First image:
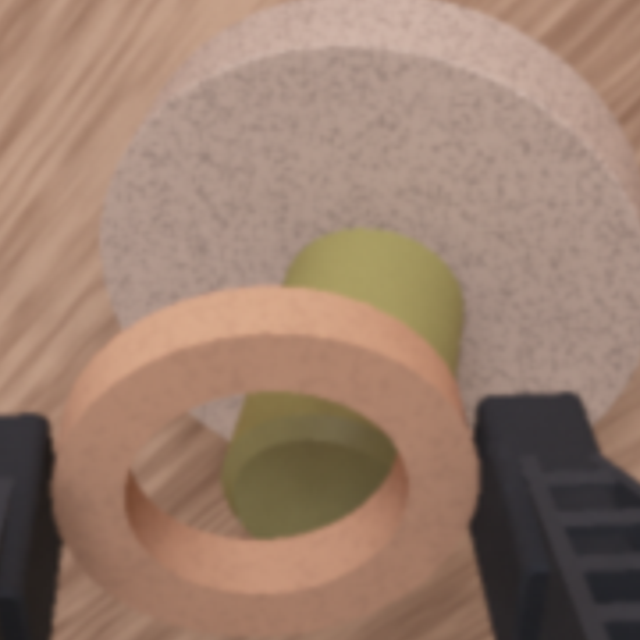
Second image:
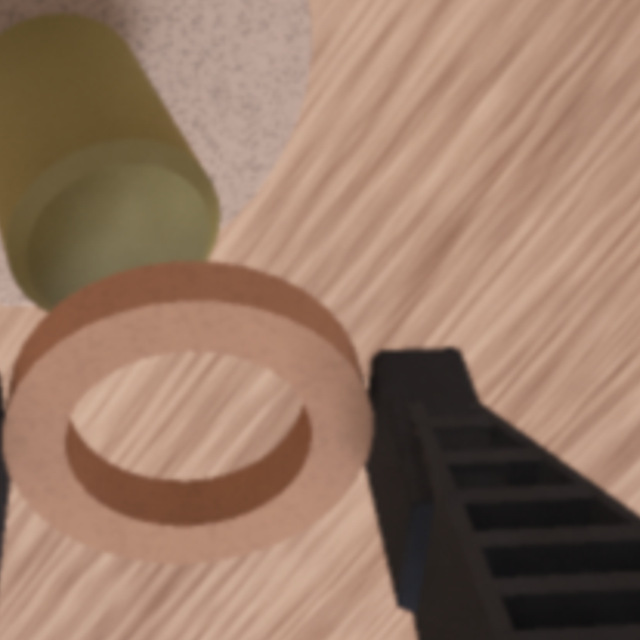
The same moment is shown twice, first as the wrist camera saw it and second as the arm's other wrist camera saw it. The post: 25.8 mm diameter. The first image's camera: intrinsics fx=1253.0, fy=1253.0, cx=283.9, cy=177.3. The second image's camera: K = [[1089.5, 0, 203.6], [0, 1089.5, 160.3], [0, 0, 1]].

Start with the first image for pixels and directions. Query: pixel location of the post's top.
(325, 509)

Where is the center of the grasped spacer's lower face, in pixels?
(264, 446)

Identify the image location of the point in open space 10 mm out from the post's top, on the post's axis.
(309, 578)

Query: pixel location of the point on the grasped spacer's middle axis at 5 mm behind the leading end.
(266, 482)

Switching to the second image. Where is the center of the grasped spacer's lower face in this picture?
(186, 399)

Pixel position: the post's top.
(120, 245)

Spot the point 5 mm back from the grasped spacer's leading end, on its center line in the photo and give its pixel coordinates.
(188, 430)

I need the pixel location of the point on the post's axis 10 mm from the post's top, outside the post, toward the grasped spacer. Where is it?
(143, 297)

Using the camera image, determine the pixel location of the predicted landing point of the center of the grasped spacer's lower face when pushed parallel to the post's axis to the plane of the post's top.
(166, 352)

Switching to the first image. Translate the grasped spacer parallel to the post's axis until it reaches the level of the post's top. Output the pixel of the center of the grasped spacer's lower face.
(281, 389)

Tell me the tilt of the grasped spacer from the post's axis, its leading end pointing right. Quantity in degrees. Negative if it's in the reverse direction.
-14

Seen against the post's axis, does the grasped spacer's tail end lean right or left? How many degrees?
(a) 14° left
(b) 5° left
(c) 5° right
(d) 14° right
d

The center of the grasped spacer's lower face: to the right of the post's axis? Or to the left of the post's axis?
left

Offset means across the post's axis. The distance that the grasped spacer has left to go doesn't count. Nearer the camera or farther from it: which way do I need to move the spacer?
Farther from it.

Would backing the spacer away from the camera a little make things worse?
No

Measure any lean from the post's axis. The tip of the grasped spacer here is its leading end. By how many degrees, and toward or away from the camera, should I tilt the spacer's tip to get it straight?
4 degrees, toward the camera.

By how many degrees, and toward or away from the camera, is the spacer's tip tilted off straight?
4 degrees, away from the camera.
